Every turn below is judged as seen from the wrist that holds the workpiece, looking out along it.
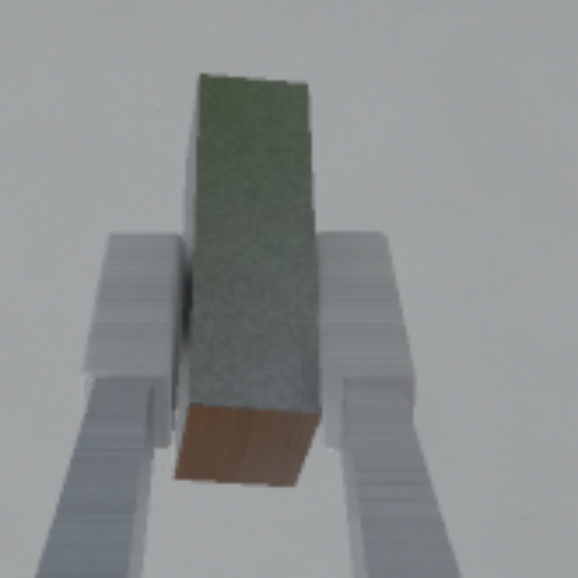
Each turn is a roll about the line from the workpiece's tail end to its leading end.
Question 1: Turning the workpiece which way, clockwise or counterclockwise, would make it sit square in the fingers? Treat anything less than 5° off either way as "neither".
Counterclockwise
